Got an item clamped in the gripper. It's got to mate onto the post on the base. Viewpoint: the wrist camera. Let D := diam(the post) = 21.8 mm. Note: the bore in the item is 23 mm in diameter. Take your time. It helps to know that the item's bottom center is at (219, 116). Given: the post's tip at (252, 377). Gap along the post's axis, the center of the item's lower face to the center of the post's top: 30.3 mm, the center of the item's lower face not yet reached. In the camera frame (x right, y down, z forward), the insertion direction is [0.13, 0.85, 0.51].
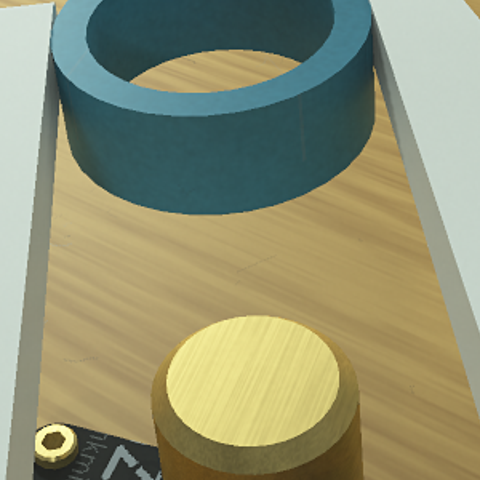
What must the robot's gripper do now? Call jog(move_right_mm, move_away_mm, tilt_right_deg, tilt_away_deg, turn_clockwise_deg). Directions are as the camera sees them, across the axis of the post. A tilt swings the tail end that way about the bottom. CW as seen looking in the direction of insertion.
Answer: jog(0.3, -4.9, 0, 0, 0)
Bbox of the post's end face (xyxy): [166, 316, 338, 446]
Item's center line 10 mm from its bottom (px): (210, 29)
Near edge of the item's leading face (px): (230, 216)
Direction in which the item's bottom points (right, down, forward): [0.13, 0.85, 0.51]
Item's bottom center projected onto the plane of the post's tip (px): (245, 343)
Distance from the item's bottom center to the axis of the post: 4.9 mm
